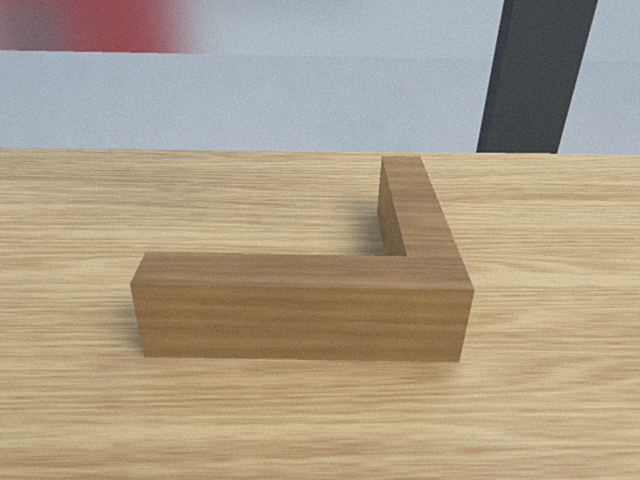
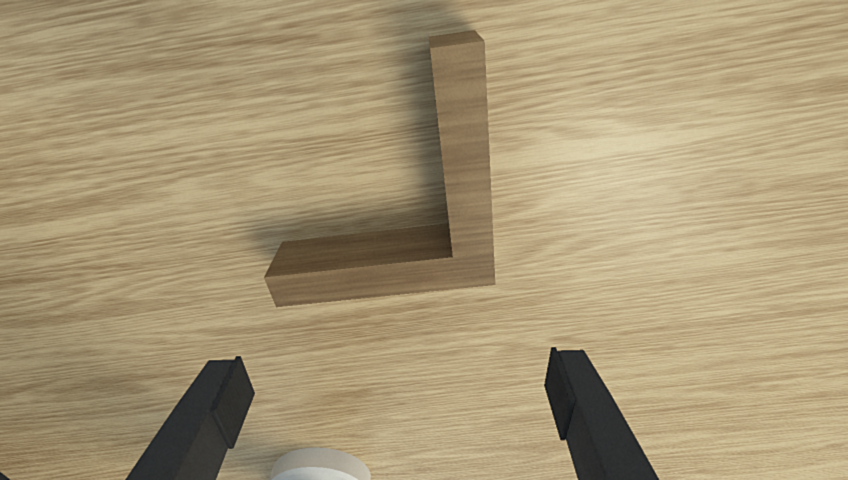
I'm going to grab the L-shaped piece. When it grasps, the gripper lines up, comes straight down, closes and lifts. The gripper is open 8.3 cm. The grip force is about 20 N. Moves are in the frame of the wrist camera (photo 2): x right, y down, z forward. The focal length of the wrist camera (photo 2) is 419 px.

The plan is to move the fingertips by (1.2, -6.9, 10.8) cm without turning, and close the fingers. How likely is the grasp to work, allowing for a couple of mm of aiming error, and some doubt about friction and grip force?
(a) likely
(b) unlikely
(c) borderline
a

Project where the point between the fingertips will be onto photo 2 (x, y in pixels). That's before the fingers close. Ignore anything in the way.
(433, 178)

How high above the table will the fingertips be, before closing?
0.4 cm

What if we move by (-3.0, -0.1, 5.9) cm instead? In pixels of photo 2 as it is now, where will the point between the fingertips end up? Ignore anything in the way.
(334, 323)

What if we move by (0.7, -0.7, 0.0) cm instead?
(424, 345)

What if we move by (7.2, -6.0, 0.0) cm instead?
(655, 153)

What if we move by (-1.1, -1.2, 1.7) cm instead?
(366, 316)

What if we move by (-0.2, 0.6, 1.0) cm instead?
(393, 379)
